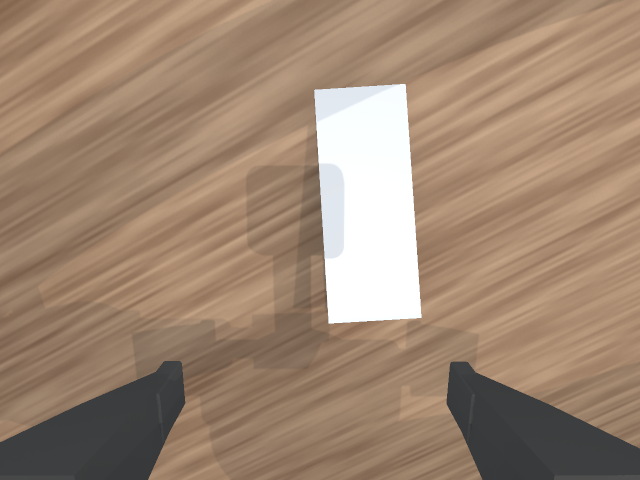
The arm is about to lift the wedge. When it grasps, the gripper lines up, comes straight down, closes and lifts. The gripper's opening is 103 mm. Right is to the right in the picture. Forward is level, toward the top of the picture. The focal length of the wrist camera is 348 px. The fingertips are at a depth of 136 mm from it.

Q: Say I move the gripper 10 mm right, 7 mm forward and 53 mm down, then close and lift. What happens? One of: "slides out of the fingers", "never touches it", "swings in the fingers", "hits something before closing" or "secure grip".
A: secure grip

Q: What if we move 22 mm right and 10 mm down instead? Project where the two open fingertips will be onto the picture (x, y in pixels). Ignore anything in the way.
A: [247, 367] and [491, 367]

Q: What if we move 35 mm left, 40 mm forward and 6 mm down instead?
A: [90, 280] and [359, 281]

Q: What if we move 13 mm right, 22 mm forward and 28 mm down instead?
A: [231, 302] and [457, 303]
